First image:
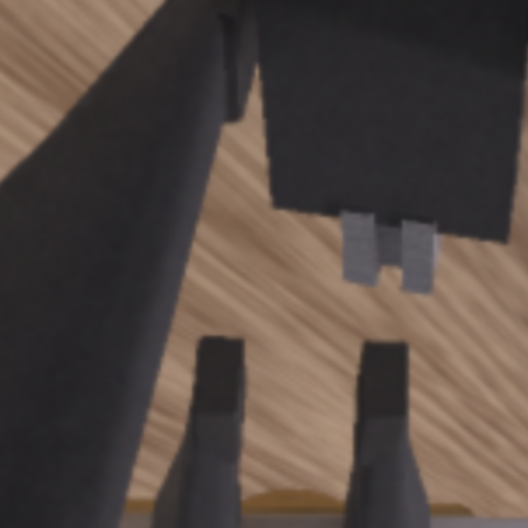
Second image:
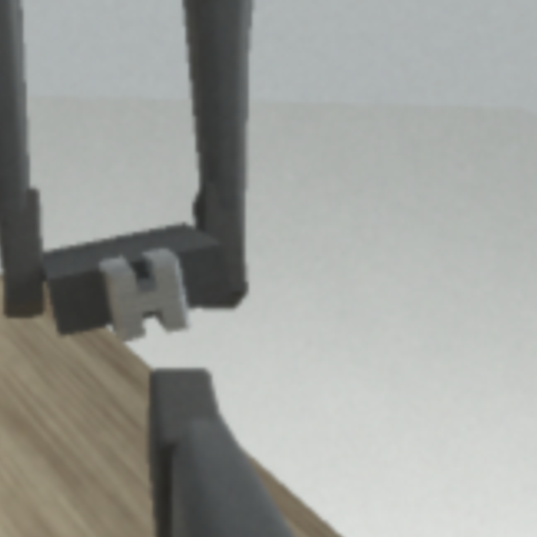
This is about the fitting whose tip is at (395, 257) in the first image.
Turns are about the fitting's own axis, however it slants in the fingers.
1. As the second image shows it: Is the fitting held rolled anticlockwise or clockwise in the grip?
Anticlockwise

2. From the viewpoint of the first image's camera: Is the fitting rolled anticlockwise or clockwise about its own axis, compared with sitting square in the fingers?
Clockwise

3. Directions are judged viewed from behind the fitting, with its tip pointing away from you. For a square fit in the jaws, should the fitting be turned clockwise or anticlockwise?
Anticlockwise

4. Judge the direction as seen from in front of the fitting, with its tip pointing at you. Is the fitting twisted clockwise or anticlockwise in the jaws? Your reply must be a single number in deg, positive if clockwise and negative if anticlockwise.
-9.6
